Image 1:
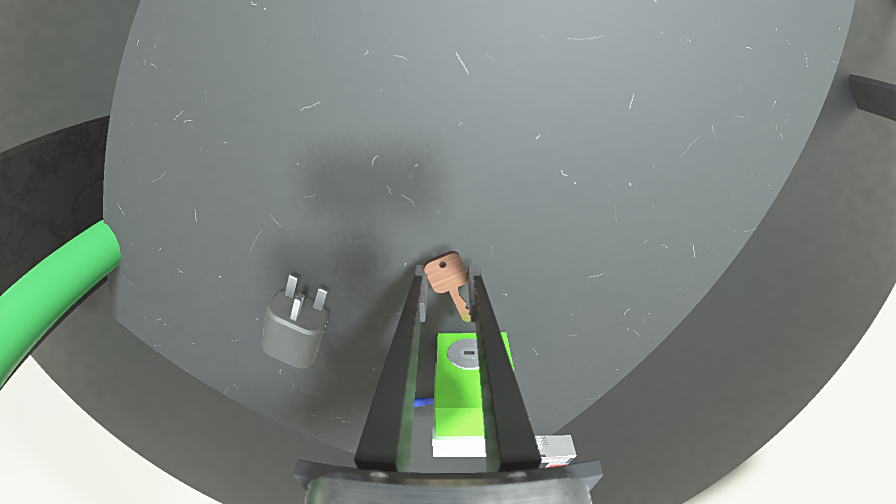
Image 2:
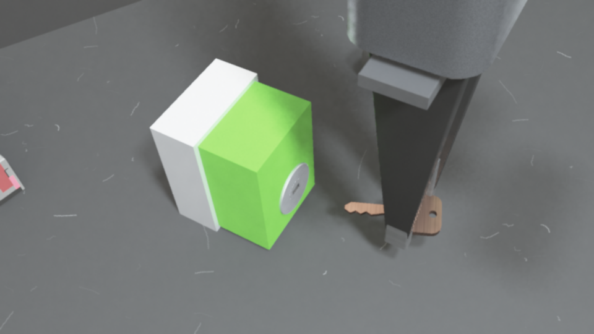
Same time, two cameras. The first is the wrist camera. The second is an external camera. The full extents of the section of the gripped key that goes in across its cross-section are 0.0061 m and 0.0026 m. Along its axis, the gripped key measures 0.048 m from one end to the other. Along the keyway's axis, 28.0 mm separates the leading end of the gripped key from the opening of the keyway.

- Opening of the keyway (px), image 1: (469, 352)
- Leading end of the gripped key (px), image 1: (468, 320)
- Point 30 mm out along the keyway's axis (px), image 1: (471, 317)
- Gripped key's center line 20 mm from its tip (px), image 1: (457, 295)
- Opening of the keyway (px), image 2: (295, 189)
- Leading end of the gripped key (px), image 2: (344, 208)
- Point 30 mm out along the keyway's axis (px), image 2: (347, 211)
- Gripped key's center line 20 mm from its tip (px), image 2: (384, 211)
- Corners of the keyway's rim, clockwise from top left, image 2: (298, 182), (299, 186), (292, 195), (292, 191)
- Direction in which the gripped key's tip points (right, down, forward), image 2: [-0.99, -0.08, 0.15]
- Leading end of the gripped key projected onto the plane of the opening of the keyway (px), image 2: (297, 187)
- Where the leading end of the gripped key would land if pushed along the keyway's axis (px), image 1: (467, 352)
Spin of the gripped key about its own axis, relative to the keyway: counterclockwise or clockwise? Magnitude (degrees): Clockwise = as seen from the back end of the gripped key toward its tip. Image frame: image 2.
Can't tell exactly from this view: somewhere between 6° clockwise and 25° counterclockwise. A closer look or another angle would help.
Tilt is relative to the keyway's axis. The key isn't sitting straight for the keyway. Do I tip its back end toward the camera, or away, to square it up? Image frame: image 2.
Toward
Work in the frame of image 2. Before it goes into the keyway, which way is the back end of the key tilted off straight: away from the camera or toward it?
The back end is tilted 11° away from the camera.
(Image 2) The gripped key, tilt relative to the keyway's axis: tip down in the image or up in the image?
Down
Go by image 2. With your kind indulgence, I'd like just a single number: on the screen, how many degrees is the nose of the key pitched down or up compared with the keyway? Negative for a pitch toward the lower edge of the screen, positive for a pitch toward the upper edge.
-19°
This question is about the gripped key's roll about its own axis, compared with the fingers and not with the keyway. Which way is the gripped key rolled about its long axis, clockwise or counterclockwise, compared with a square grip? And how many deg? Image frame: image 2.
Hard to tell from this view: probably between 4° counterclockwise and 36° counterclockwise. A closer look or another angle would help.
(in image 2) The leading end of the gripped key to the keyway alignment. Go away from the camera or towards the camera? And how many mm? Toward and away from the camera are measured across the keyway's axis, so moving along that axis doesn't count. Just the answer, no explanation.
0.6 mm towards
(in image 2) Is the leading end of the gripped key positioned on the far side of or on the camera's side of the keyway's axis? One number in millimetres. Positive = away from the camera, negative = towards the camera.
0.6
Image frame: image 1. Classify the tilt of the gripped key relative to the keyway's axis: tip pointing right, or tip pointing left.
Right
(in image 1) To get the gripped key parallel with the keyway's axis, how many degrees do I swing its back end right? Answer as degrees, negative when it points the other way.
21
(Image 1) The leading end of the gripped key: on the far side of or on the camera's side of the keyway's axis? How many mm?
0.2 mm to the camera's side
